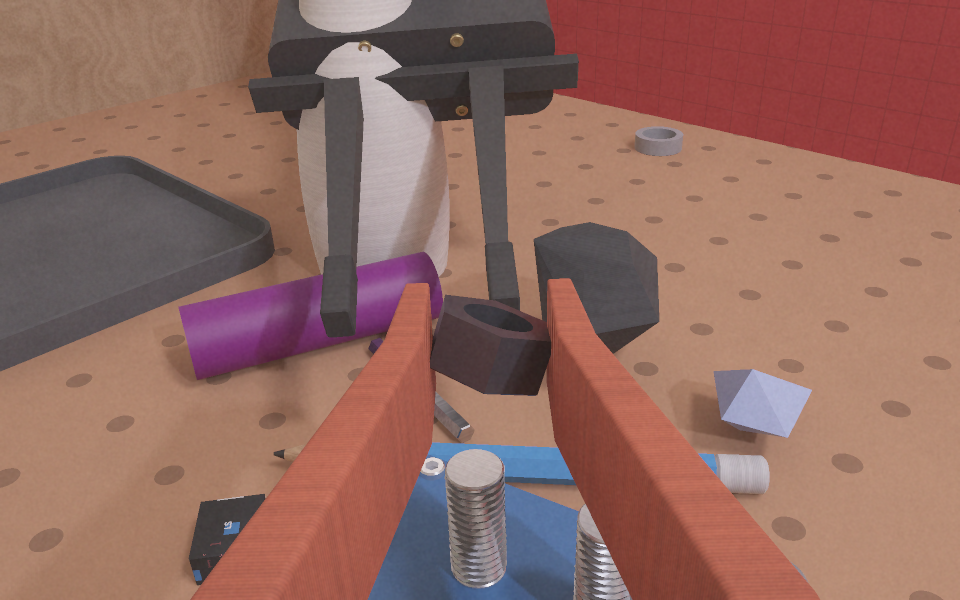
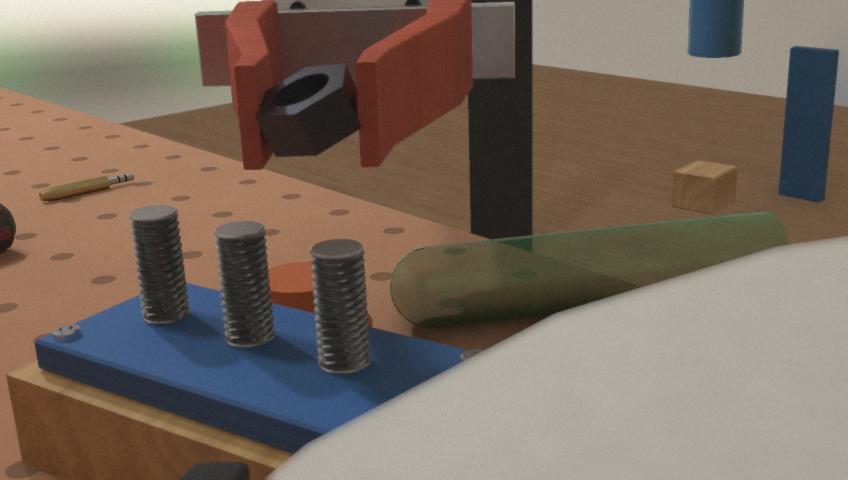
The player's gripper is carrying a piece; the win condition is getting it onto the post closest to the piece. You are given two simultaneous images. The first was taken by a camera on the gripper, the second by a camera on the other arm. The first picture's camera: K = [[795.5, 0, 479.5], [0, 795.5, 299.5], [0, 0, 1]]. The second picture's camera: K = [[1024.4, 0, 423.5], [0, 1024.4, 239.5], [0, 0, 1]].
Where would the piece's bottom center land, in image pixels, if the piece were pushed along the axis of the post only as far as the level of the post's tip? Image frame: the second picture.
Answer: (328, 242)

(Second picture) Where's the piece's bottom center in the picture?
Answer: (320, 131)

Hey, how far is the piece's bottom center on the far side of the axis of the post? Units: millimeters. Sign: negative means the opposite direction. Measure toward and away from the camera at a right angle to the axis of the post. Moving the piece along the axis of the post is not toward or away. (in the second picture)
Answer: 3.4

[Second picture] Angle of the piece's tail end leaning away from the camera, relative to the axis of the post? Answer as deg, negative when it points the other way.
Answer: -12

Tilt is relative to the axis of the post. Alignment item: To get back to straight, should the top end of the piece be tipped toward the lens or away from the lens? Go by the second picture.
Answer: The top end should be tipped 12° away from the lens.

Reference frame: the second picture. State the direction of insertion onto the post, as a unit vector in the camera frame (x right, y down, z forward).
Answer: [0.03, 0.94, 0.33]

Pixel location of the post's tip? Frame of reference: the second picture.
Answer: (336, 247)

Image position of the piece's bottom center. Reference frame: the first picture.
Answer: (481, 371)

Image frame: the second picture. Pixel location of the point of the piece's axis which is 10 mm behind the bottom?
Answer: (301, 90)

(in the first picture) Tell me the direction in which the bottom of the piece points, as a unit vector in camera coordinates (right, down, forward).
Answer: [-0.28, 0.93, 0.24]

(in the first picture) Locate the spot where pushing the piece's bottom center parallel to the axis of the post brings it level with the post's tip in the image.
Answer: (485, 478)

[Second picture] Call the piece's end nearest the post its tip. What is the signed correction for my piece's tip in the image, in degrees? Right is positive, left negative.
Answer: -20°

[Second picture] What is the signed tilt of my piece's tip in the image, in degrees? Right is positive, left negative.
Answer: 20°

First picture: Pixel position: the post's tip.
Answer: (474, 467)

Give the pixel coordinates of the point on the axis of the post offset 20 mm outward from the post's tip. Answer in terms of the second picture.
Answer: (331, 157)

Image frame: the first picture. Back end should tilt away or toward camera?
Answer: toward

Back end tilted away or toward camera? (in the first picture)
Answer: away

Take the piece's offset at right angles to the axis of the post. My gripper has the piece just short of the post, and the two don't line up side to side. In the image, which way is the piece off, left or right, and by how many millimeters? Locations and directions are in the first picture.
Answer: Right, 2.1 mm

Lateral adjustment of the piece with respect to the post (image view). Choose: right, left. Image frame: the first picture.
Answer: Left
